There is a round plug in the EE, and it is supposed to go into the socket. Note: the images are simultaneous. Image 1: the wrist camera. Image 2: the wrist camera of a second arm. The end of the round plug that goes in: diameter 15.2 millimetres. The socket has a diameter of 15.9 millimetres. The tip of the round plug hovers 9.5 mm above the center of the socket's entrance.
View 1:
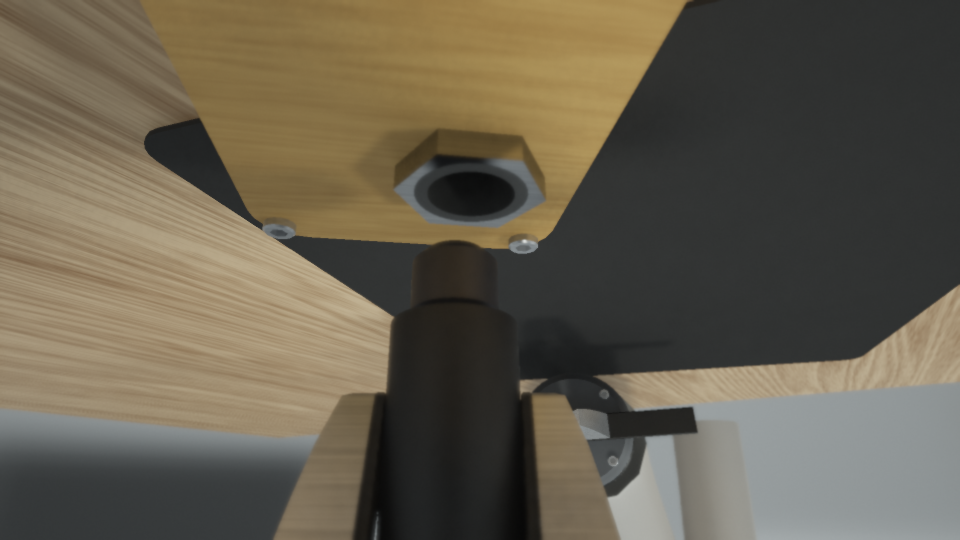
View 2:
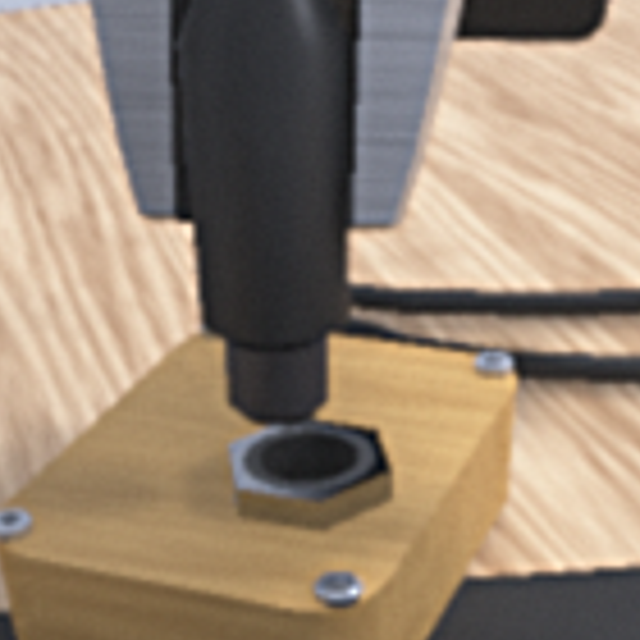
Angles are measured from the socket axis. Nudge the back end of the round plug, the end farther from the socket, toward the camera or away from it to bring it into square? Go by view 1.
Away from it
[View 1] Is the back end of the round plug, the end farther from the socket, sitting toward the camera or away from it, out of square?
Toward the camera
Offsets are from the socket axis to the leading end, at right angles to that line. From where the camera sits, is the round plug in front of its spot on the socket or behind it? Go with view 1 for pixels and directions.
behind
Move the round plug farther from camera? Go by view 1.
No
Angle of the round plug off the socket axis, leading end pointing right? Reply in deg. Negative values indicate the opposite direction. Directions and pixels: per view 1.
0
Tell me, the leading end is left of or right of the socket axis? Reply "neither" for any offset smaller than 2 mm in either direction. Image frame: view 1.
left
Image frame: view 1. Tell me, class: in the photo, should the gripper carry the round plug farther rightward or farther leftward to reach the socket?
It should carry it farther rightward.
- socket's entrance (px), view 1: [471, 195]
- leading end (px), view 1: [455, 254]
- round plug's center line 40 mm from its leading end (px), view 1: [452, 491]
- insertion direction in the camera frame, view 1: [0.00, -0.92, 0.39]
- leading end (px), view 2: [279, 412]
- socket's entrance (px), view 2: [308, 457]
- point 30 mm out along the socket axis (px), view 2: [298, 258]
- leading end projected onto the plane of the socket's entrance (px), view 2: [283, 470]
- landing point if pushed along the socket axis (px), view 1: [456, 208]
